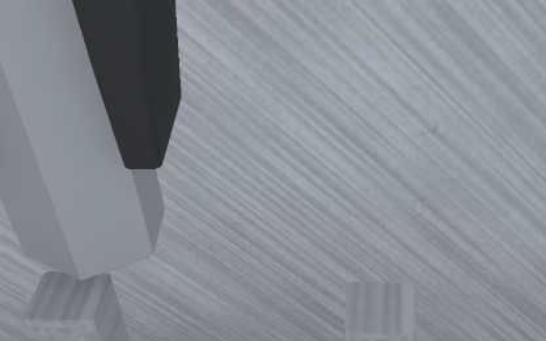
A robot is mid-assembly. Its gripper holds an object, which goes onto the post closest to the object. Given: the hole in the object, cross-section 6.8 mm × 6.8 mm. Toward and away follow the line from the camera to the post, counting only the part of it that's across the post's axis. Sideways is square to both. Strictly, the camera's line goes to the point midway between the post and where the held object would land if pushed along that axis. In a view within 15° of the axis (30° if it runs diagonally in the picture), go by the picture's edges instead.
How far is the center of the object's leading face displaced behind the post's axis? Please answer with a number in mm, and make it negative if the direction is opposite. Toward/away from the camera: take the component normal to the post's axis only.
5.2

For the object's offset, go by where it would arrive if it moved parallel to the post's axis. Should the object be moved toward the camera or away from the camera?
toward the camera

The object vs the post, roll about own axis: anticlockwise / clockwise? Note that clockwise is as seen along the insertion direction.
anticlockwise

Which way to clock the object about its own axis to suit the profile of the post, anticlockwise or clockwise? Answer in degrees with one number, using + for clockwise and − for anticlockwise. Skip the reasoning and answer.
2.8

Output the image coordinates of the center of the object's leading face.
[97, 234]

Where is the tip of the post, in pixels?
[68, 295]

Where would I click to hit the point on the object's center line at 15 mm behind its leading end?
[48, 83]

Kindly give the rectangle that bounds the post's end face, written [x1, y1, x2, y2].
[22, 271, 111, 321]

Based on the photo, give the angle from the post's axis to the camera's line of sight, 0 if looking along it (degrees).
51.1

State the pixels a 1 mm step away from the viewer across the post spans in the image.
7.1

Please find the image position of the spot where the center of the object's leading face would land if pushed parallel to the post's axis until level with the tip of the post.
[102, 249]
